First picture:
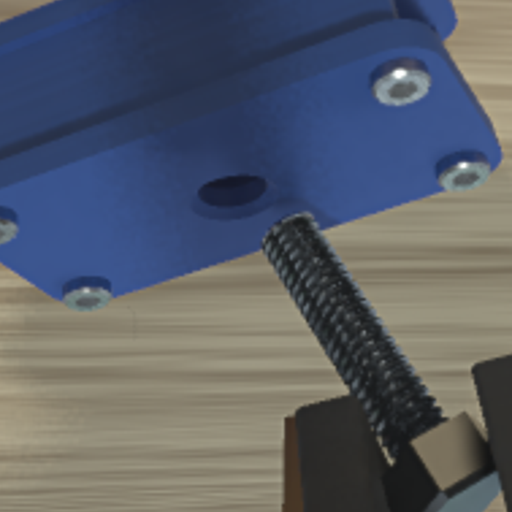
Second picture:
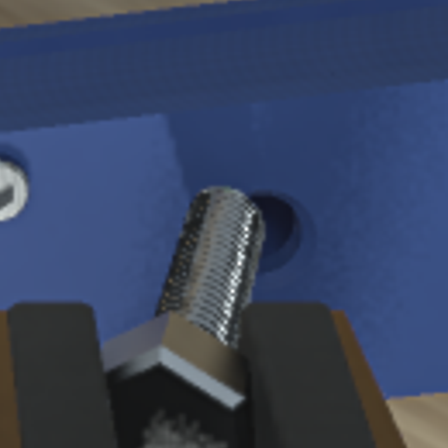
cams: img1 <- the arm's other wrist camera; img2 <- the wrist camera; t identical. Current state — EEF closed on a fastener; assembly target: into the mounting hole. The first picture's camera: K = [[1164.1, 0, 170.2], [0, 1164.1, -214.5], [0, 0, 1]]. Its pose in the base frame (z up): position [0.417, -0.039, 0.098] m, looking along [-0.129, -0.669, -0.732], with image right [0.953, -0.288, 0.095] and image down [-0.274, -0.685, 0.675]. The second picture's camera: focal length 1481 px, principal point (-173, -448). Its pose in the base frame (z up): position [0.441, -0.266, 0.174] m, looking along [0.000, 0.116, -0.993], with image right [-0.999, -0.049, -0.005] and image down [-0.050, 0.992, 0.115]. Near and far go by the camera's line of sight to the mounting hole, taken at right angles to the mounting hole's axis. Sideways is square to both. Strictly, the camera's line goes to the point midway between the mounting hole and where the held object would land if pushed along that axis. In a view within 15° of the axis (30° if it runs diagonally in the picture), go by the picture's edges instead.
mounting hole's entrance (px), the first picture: (233, 198)
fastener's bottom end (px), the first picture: (286, 231)
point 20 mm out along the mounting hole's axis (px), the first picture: (257, 360)
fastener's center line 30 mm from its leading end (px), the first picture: (429, 453)
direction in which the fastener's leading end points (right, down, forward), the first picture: [-0.45, -0.53, 0.71]
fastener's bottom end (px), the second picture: (225, 221)
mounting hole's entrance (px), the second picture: (262, 240)
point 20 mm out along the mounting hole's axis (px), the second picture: (324, 363)
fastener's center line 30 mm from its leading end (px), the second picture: (180, 392)
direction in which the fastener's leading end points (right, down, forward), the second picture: [0.38, -0.07, 0.92]
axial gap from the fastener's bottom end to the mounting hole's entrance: 3.8 mm
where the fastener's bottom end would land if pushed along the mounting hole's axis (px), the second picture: (216, 201)
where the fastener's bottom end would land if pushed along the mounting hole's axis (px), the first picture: (281, 203)

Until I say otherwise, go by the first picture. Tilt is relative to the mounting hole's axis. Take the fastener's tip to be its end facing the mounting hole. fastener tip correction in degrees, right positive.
22

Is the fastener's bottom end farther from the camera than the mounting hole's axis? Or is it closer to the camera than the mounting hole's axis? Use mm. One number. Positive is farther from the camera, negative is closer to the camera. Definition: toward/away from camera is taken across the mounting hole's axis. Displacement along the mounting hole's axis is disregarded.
3.3

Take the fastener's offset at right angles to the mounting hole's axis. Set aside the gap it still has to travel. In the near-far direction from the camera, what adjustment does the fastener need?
Move it nearer the camera.

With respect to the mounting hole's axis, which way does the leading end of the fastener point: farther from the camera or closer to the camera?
farther

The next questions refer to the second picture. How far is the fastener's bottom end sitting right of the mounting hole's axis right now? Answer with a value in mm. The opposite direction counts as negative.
-2.6

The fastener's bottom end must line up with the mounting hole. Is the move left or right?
right
